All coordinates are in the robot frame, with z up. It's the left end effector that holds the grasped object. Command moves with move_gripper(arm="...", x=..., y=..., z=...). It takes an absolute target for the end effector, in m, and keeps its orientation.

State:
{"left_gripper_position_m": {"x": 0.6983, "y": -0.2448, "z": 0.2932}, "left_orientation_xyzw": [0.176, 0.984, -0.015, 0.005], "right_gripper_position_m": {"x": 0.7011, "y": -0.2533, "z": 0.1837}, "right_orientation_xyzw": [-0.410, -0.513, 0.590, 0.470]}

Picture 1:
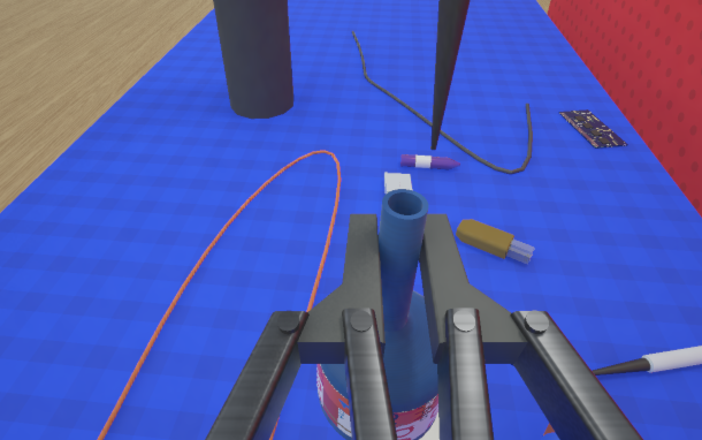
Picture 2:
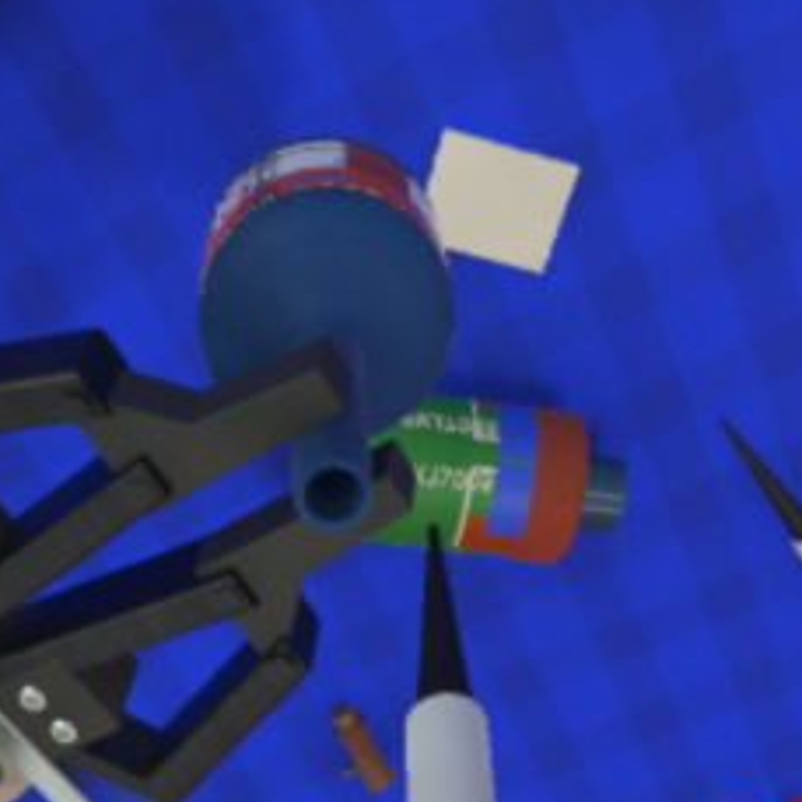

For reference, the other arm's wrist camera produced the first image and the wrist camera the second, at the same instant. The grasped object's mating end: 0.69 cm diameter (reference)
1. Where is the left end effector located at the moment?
{"x": 0.6983, "y": -0.2448, "z": 0.2932}
